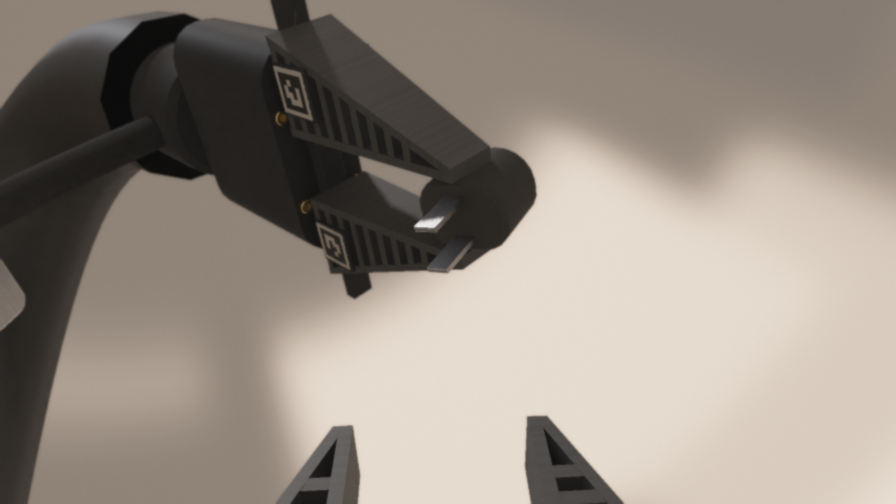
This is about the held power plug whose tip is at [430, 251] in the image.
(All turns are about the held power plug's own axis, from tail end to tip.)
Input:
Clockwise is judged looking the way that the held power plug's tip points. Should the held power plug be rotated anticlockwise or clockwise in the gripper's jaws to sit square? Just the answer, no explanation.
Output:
Anticlockwise
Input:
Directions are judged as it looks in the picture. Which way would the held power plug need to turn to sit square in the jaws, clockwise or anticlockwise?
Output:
Clockwise
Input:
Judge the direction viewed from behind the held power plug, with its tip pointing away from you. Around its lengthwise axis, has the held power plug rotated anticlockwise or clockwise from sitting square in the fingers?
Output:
Clockwise
